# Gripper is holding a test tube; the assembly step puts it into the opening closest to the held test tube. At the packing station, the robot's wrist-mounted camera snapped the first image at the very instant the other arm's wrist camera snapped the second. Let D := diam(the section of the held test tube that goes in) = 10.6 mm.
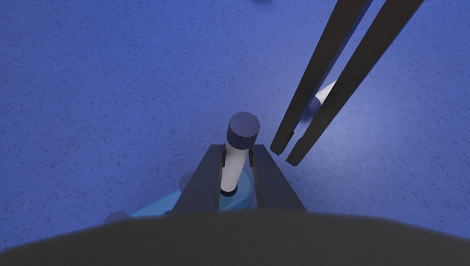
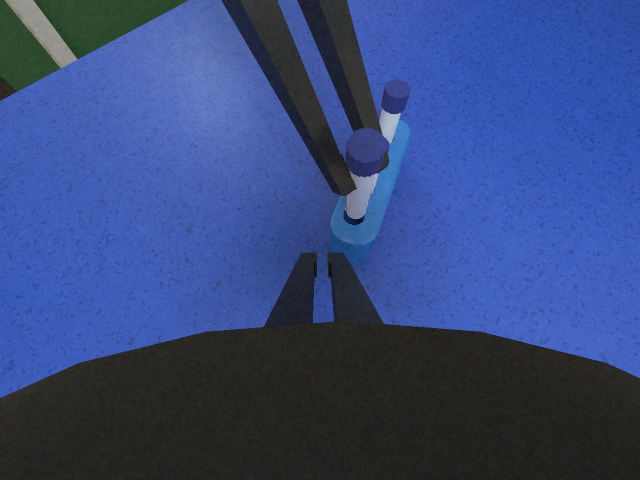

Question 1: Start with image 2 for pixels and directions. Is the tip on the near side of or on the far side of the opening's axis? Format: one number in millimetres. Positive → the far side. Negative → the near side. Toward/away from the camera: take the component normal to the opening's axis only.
0
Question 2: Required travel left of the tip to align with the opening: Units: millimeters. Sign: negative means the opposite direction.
0
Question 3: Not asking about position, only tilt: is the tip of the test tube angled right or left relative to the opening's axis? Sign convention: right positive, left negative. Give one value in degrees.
1
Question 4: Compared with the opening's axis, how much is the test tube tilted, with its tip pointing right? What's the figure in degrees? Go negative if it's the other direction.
1
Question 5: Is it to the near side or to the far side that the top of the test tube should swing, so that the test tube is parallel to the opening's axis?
far side
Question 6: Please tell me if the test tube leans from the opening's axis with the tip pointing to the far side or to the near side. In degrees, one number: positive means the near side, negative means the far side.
-10
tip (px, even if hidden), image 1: [227, 183]
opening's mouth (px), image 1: [228, 187]
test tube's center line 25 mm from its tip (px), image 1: [233, 164]
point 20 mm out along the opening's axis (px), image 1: [227, 176]
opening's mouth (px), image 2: [354, 215]
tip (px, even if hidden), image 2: [355, 210]
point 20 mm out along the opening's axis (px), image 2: [358, 195]
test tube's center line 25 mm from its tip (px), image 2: [359, 190]
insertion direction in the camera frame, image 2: [-0.01, 0.40, 0.91]
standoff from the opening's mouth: 6 mm
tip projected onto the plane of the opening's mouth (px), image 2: [354, 215]
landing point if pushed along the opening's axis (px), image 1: [227, 187]
